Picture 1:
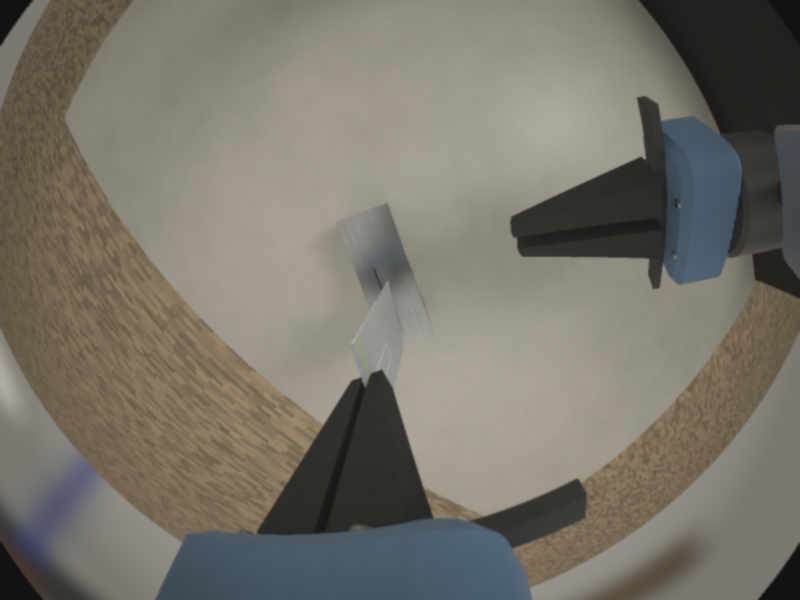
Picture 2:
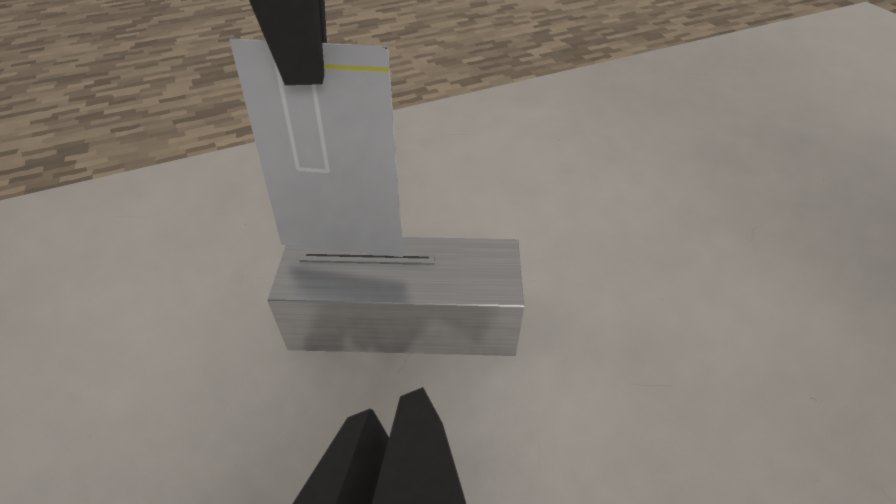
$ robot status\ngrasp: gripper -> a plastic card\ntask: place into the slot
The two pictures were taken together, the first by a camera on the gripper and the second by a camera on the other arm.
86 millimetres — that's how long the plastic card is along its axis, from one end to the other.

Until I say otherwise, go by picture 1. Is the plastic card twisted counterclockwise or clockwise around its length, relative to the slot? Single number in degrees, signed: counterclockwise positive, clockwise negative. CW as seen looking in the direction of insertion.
-8
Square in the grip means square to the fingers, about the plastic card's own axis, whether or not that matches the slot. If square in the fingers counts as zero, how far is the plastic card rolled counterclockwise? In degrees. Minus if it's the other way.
-13
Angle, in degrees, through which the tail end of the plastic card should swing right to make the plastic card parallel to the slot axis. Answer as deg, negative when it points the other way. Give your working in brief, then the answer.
Tip at [395, 316]
50 mm back along its center line: [382, 353]
If it were straight, that would be at [394, 349]
The difference has a component of 11.8 px left
At about 1.77 px/mm, that's 11.8 / 1.77 = 6.7 mm
Its tail end leans asin(6.7 / 50) = 8° that way, so its tip points right
Answer: 8
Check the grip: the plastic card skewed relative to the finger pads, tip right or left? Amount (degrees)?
9 deg right
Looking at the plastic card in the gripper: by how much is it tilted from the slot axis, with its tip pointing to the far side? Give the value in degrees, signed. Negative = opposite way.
-4
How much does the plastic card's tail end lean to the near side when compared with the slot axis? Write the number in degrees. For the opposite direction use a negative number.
-4
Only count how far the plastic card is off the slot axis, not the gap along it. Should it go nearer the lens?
Yes
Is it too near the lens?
No
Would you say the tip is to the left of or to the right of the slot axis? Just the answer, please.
Right
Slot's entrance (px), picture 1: [386, 302]
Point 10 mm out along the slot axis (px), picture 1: [386, 306]
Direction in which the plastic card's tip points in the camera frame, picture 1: [0.14, -0.36, 0.92]
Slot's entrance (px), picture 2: [367, 256]
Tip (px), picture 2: [341, 250]
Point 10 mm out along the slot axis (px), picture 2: [364, 240]
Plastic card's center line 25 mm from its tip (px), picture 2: [333, 200]
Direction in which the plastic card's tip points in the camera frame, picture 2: [0.00, 0.79, 0.62]
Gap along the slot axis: 7.1 mm
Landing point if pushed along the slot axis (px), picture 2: [343, 261]
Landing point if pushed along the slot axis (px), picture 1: [395, 312]
